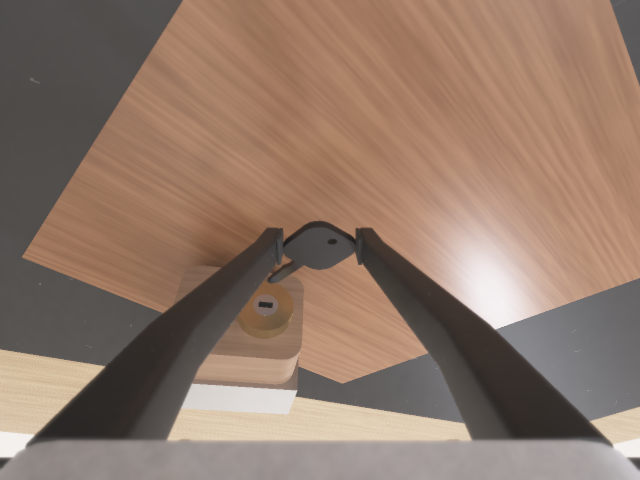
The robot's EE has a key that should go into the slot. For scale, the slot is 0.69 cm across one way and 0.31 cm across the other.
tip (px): [269, 280]
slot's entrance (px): [265, 304]
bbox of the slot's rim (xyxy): [258, 301, 273, 308]
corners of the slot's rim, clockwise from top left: [258, 301], [273, 302], [272, 308], [258, 306]
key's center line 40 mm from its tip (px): [325, 242]
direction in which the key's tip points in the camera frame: [-0.67, 0.46, 0.58]
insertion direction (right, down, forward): [-0.18, 0.66, 0.73]
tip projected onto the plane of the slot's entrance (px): [267, 293]
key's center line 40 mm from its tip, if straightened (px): [277, 223]
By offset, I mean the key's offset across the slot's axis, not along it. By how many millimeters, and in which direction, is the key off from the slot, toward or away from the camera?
6.8 mm away from the camera
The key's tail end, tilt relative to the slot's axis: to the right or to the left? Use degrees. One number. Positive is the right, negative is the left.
31
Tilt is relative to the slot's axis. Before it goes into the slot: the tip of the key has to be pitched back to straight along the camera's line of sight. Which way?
Toward the lens
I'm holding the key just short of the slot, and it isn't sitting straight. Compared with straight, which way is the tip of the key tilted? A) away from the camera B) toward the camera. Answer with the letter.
A
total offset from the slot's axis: 6.8 mm
